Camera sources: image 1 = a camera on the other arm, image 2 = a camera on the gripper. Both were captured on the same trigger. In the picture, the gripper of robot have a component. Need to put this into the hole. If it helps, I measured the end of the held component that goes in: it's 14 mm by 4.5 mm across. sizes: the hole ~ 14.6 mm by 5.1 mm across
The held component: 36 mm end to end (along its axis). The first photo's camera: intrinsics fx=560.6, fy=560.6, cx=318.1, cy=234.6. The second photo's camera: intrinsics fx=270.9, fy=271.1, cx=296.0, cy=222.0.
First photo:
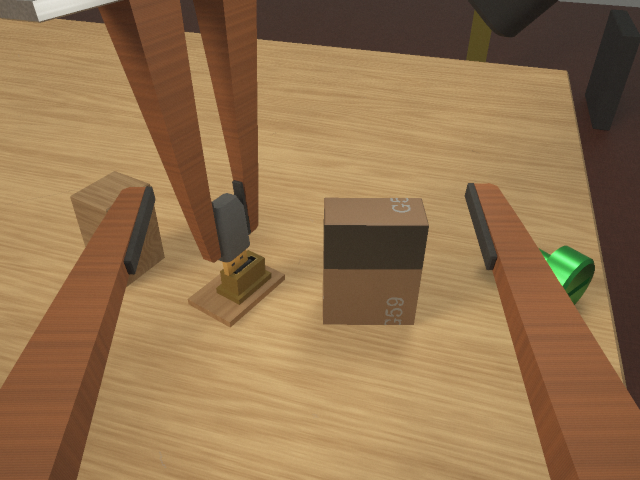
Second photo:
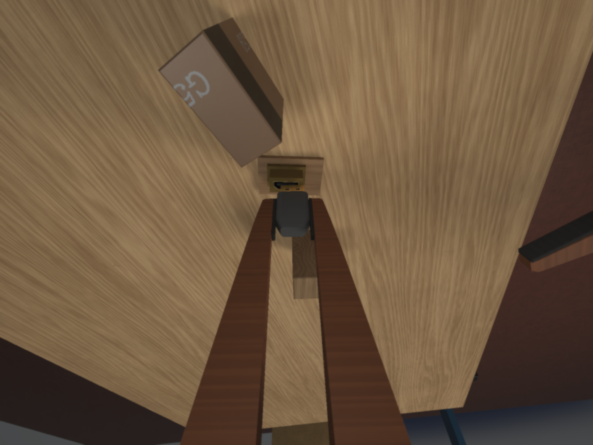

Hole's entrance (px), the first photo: (242, 264)
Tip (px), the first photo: (235, 266)
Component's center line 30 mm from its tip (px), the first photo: (224, 212)
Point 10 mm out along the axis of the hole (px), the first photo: (241, 247)
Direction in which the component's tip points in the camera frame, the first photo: [0.07, 0.83, 0.55]
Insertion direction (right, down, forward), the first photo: [-0.01, 0.80, 0.60]
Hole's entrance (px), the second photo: (286, 185)
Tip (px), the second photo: (292, 187)
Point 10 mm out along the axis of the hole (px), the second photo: (286, 194)
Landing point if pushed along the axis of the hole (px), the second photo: (292, 187)
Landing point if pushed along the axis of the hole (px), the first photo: (235, 267)
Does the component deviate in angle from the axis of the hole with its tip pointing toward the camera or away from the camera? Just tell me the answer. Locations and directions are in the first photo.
Toward
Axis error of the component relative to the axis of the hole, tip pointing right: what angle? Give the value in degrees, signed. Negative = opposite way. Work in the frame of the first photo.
+4.0
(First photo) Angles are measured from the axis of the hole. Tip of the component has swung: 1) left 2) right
2
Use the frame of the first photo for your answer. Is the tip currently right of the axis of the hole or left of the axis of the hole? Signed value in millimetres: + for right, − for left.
-3.7
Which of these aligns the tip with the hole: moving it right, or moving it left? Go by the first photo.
Right
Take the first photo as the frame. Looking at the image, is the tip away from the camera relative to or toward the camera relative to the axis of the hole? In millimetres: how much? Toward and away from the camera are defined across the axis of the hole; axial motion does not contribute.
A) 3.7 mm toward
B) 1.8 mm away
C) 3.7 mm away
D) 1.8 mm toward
D
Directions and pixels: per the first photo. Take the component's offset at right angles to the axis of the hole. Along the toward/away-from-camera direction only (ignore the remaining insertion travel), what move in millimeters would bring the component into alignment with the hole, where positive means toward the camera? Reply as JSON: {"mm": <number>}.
{"mm": -1.8}
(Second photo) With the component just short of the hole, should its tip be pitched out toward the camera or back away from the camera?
Back away from the camera
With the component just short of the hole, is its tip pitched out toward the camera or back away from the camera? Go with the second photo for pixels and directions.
Out toward the camera
